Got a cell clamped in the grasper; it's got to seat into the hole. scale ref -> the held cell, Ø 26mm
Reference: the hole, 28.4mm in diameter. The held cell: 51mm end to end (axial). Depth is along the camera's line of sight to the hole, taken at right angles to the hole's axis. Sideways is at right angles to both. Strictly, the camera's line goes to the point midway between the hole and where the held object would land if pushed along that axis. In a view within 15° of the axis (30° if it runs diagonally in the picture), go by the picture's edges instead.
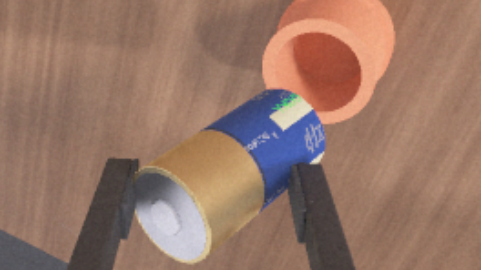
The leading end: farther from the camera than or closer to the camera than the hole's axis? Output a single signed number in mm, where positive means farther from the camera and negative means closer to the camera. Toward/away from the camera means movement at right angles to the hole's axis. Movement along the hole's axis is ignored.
+4.5
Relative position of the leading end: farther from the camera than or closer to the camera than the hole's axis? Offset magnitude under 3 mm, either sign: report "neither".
farther
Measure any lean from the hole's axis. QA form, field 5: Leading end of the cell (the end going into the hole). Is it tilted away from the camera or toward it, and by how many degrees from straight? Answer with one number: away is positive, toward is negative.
-8°
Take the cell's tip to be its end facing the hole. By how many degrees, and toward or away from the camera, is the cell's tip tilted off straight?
8 degrees, toward the camera.
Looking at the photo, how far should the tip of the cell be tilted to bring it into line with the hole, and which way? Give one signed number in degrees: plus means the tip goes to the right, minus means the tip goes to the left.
-18°
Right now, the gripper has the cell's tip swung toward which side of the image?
Right
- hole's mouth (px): [317, 73]
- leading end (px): [286, 129]
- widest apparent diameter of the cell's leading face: 91 px
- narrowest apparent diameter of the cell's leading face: 65 px
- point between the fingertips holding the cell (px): [214, 176]
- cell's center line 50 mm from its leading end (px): [167, 216]
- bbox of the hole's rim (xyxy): [274, 32, 361, 112]
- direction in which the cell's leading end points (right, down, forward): [0.64, -0.39, 0.66]
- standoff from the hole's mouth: 31.0 mm
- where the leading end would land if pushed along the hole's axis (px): [310, 83]
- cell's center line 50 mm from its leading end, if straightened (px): [229, 237]
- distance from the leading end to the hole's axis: 4.5 mm
